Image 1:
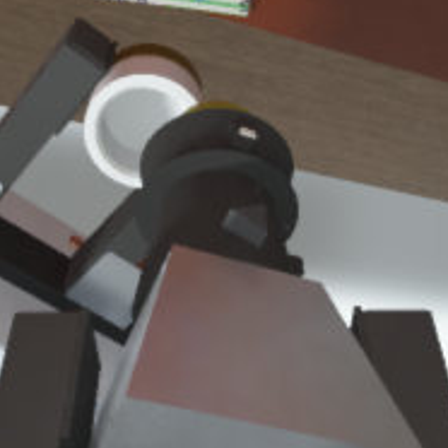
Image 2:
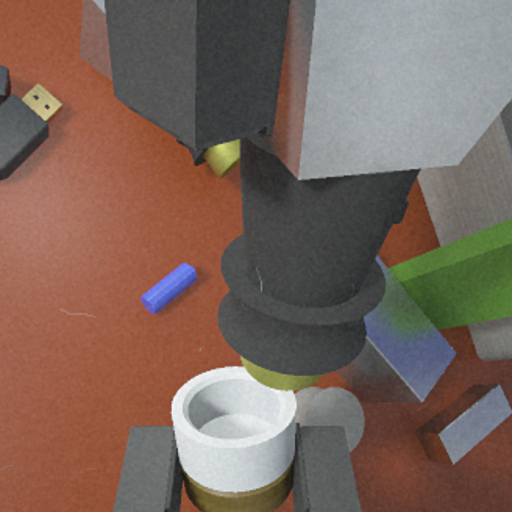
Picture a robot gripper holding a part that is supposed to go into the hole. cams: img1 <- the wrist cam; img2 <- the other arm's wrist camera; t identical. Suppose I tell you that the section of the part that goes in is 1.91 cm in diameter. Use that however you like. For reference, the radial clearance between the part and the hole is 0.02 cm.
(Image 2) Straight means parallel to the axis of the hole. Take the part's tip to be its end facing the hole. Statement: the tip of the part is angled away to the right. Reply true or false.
false

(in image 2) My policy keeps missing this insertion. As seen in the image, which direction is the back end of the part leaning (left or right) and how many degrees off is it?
Right, 7 degrees

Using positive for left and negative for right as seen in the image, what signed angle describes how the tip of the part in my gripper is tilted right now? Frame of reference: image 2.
7°

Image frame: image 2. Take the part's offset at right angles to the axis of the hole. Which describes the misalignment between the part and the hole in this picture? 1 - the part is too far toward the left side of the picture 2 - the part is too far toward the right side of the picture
2

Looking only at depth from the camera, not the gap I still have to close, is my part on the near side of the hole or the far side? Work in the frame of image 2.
It's on the far side.

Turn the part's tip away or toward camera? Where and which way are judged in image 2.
toward

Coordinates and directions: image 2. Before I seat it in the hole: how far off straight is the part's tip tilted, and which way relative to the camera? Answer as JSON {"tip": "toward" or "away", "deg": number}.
{"tip": "away", "deg": 12}

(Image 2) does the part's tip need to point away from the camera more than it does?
no
